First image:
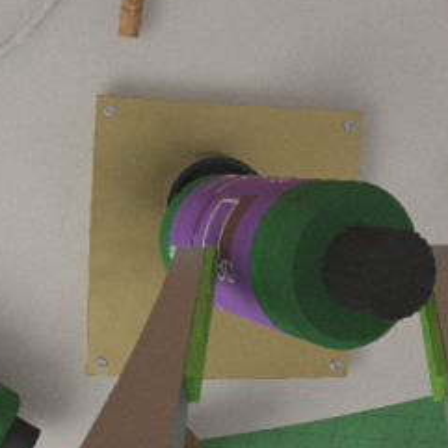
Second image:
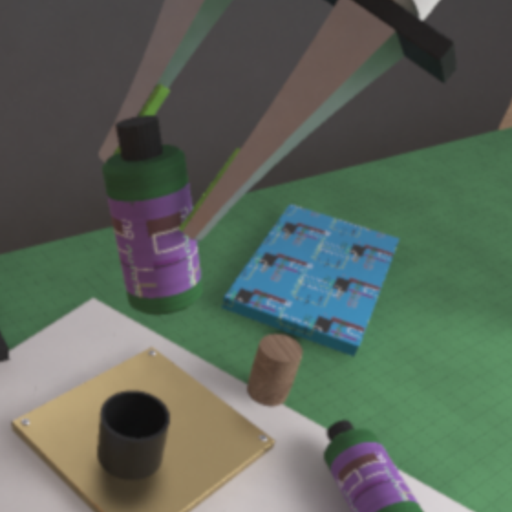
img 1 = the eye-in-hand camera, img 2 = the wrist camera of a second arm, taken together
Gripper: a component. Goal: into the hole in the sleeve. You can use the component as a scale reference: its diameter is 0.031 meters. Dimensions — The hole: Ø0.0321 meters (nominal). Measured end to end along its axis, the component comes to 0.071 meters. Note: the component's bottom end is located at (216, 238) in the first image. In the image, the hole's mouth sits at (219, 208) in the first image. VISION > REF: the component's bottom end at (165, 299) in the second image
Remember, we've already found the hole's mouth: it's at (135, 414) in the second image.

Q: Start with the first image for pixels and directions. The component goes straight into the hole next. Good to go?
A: No. Tilt the component's back end 17.9° left and 3.5° down in the image, pivoting on its leading end. Move the component 10.9 mm right and 3.9 mm down in the image. Then push it straight in.
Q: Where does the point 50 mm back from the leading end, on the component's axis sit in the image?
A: (330, 262)
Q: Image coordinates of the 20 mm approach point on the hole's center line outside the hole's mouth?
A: (227, 217)
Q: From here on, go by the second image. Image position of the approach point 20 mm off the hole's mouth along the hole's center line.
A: (139, 386)
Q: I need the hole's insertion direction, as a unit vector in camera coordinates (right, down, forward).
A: [-0.11, 0.73, 0.68]
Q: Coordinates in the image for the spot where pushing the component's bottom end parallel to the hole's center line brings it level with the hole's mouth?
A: (145, 430)
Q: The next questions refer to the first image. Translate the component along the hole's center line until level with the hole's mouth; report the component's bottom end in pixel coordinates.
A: (187, 197)
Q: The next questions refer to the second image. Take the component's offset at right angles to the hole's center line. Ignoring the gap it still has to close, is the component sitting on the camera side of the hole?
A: Yes
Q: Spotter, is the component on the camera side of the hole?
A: Yes
